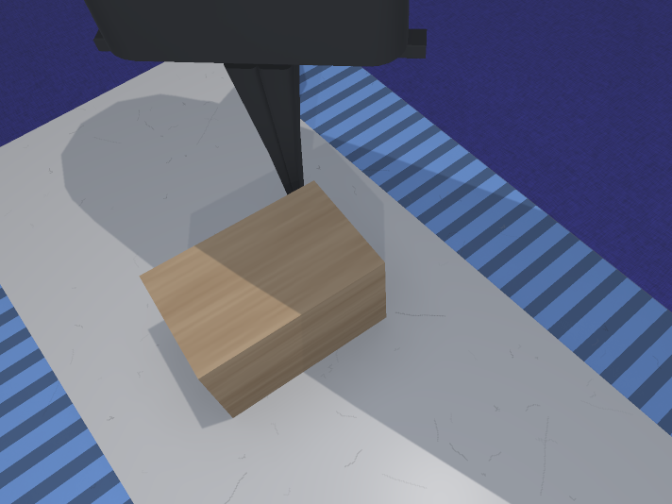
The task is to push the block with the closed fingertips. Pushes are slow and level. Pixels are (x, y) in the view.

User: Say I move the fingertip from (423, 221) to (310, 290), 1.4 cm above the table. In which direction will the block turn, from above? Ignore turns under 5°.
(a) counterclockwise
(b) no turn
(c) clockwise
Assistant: b
